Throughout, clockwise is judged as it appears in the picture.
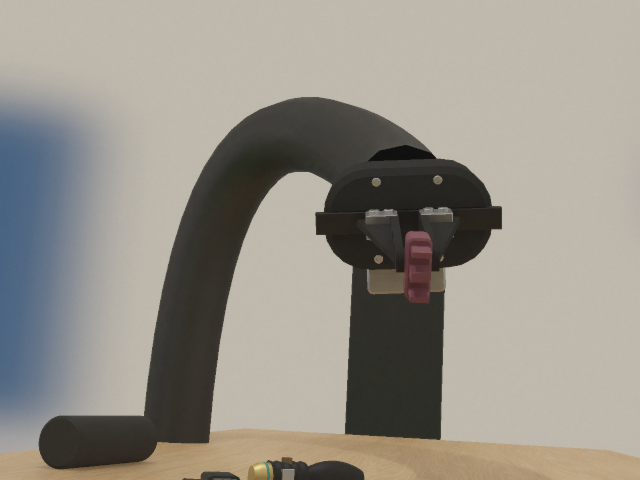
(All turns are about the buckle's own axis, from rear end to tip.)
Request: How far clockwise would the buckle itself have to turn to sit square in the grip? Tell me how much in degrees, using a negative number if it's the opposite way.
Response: -4
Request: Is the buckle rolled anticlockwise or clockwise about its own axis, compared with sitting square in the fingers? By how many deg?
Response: clockwise, 4°
